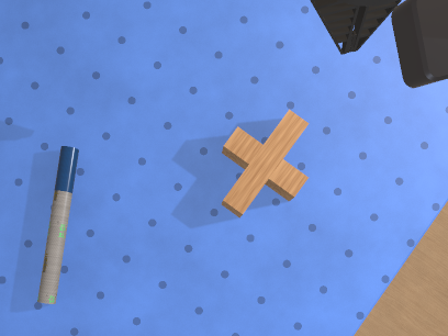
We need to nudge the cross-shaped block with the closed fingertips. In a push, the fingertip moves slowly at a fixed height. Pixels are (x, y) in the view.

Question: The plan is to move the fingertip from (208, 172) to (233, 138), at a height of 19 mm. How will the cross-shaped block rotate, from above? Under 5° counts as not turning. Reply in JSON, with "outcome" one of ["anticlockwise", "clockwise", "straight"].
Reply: {"outcome": "clockwise"}
